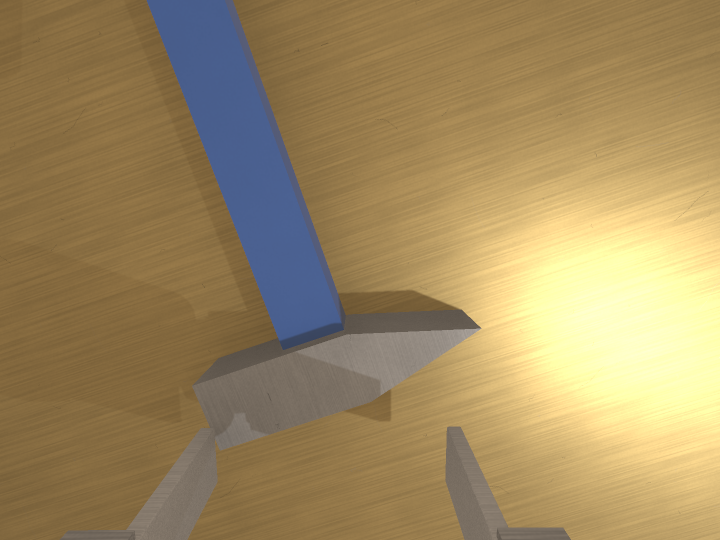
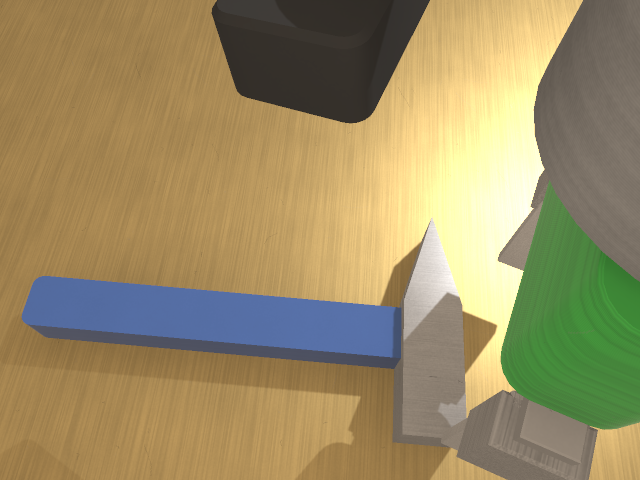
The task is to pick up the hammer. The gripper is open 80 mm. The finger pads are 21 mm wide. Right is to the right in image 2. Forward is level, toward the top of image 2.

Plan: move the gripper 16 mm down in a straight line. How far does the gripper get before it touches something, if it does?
About 3 mm
